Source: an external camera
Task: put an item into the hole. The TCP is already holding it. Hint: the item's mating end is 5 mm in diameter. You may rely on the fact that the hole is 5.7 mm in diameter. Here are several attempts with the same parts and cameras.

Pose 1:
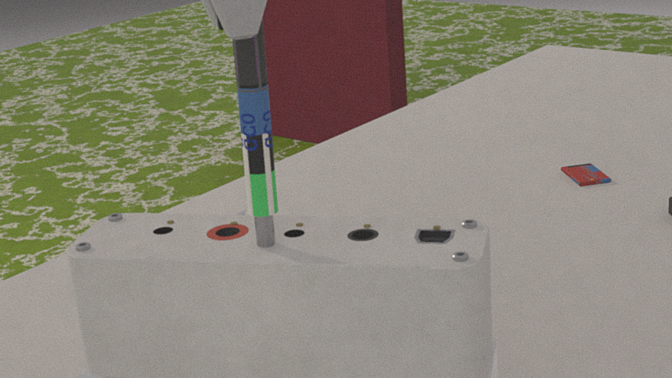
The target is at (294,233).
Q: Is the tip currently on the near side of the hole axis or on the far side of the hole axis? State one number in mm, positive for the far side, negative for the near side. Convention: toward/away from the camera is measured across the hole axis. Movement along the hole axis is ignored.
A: -5.9
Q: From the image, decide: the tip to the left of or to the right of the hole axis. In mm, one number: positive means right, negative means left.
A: -7.7
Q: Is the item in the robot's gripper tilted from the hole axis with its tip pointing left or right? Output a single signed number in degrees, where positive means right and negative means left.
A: -1.0
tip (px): (266,244)
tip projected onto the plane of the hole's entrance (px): (266,245)
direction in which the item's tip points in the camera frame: [0.06, 0.95, 0.32]
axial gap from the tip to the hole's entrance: 0.2 mm

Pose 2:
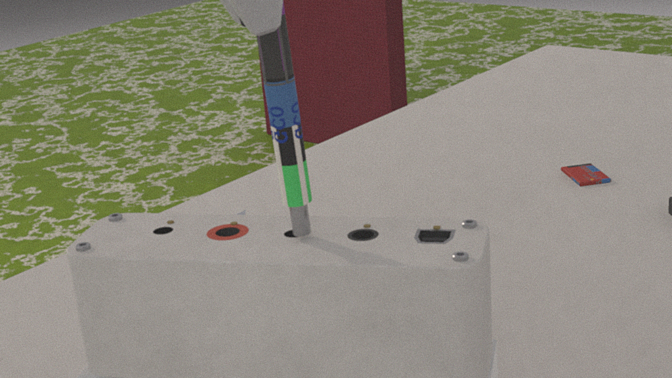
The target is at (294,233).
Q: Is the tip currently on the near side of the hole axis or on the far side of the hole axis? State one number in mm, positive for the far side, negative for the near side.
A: -3.2
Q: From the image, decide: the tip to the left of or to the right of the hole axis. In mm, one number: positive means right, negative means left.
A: +2.1
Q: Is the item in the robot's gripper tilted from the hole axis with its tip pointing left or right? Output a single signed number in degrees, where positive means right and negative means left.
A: +3.1
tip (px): (302,232)
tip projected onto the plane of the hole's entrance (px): (302,237)
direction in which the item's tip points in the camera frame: [0.13, 0.92, 0.36]
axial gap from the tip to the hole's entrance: 1.3 mm

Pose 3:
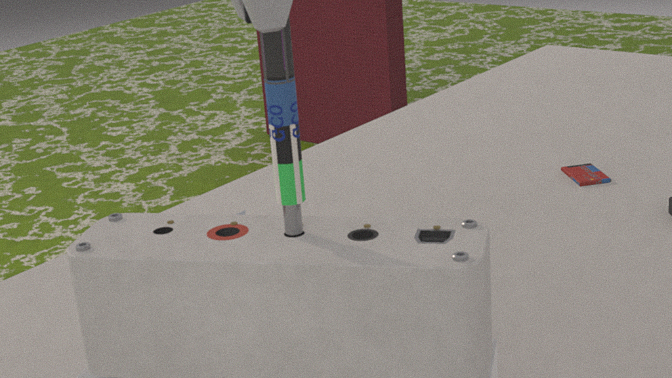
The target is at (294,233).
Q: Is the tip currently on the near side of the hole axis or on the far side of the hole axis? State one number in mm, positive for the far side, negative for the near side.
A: 0.0
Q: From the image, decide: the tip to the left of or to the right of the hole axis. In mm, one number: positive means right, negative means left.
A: 0.0
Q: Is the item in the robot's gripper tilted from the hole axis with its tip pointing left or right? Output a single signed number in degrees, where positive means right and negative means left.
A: 0.0
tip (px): (294,231)
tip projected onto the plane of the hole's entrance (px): (294,233)
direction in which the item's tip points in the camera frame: [0.07, 0.94, 0.35]
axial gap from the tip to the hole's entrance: 0.5 mm

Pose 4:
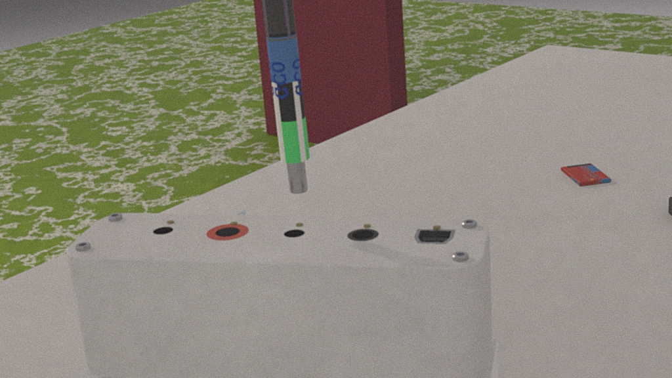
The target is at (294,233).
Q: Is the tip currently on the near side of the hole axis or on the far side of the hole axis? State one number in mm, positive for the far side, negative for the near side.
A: +4.8
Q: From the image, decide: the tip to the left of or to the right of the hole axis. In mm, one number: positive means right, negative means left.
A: +2.3
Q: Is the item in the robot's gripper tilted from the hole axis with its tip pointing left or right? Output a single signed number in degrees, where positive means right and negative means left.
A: +1.1
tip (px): (298,190)
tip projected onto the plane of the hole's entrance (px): (302,225)
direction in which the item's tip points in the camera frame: [0.09, 0.94, 0.33]
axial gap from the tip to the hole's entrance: 10.3 mm

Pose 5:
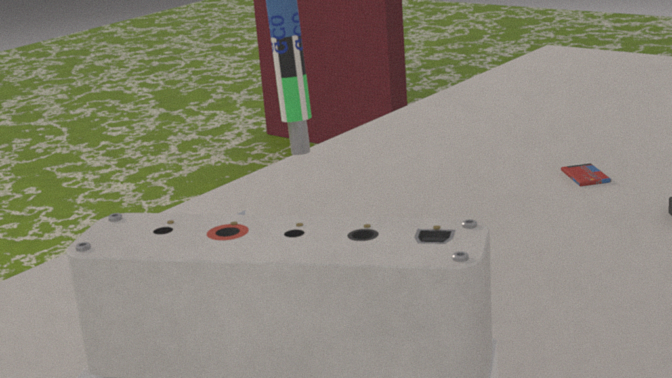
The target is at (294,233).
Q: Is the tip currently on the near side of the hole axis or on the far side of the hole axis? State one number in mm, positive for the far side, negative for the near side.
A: +1.1
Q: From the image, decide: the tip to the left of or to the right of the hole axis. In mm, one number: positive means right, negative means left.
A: +3.8
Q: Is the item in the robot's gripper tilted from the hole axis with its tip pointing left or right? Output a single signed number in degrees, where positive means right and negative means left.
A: +2.1
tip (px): (301,153)
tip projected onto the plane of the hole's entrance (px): (308,230)
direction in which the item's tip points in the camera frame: [0.12, 0.96, 0.24]
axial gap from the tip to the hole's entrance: 22.2 mm

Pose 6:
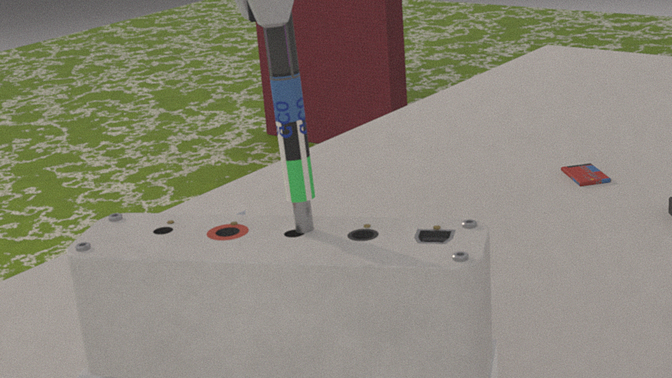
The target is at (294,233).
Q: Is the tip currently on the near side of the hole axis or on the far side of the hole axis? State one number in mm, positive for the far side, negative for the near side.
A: +0.8
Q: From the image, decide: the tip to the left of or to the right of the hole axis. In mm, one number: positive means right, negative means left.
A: +3.0
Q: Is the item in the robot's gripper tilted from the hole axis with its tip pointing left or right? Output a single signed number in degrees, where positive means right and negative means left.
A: +2.1
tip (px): (305,230)
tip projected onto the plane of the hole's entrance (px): (305,231)
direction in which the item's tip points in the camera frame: [0.12, 0.95, 0.28]
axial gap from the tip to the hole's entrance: 0.3 mm

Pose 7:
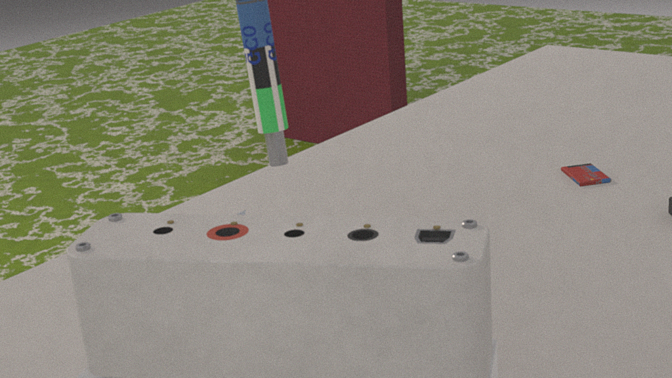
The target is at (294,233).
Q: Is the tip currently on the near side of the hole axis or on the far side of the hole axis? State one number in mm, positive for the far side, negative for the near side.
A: -3.2
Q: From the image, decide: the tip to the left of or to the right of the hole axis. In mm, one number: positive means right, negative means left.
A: -2.2
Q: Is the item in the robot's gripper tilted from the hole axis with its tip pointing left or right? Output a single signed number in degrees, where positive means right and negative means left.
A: +3.9
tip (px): (279,164)
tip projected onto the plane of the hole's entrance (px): (286,238)
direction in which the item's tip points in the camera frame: [0.15, 0.96, 0.24]
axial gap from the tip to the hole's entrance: 21.1 mm

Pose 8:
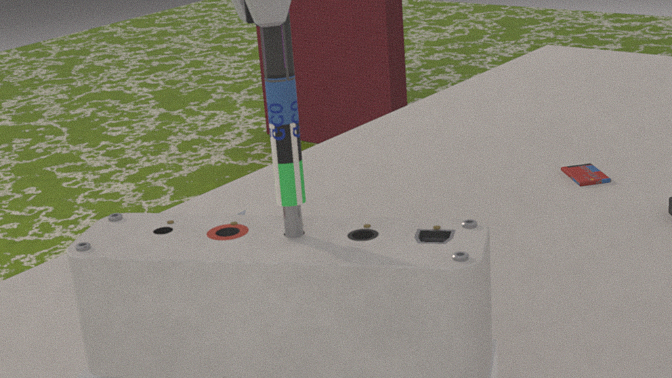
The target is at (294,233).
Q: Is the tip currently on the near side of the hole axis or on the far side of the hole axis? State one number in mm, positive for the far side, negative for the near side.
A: -2.3
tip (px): (294,235)
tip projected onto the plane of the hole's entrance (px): (294,236)
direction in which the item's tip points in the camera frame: [0.08, 0.97, 0.25]
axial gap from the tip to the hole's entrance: 0.4 mm
